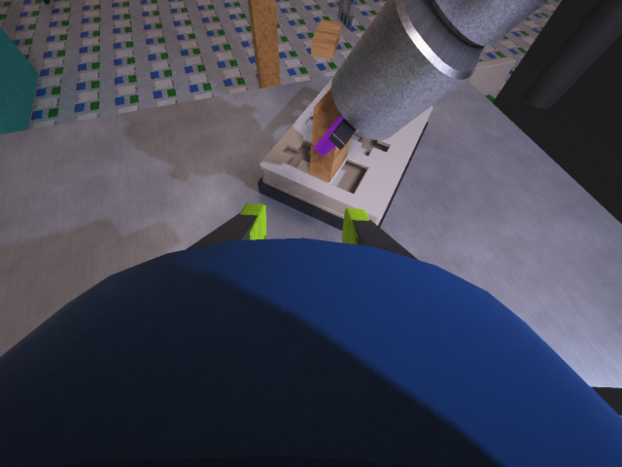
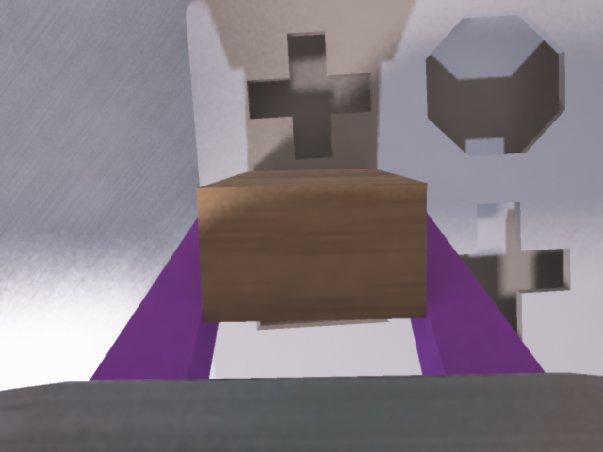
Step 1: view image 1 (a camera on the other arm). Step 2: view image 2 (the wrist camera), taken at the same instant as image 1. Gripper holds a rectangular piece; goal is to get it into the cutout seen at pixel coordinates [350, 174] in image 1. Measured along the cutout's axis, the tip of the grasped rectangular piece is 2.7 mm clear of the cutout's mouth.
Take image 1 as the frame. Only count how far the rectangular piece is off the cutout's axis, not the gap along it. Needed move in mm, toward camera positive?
5.3 mm

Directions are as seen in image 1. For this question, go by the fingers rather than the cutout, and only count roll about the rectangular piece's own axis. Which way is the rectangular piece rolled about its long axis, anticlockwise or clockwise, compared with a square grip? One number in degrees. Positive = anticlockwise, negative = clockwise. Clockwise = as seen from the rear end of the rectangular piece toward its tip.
0

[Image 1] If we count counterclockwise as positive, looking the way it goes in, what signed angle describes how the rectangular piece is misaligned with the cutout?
-2°

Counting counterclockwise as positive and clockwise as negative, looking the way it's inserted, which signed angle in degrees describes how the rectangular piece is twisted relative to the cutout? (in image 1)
-2°

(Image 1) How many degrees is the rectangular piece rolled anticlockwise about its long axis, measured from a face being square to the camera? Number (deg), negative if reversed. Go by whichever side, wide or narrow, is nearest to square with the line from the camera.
-21

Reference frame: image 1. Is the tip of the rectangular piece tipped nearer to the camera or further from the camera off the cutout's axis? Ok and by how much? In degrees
2° further

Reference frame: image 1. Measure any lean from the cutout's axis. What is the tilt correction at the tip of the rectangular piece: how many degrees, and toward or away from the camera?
2° toward the camera
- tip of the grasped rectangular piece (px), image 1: (328, 165)
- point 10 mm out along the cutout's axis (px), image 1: (351, 167)
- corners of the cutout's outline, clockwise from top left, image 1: (346, 158), (368, 166), (353, 193), (330, 183)
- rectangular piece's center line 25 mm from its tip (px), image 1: (331, 146)
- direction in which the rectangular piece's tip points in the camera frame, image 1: [-0.05, 0.47, 0.88]
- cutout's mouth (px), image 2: (320, 284)
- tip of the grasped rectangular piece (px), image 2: (311, 208)
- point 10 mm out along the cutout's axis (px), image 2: (322, 291)
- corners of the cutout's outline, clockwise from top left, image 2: (254, 249), (382, 241), (386, 318), (260, 326)
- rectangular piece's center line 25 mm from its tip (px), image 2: (311, 218)
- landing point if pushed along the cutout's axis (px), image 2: (311, 207)
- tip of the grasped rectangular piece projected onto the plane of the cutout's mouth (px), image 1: (328, 167)

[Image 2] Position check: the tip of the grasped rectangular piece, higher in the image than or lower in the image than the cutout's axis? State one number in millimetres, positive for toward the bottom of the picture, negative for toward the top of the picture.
-23.4

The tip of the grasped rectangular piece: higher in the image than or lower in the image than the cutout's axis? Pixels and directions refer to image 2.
higher
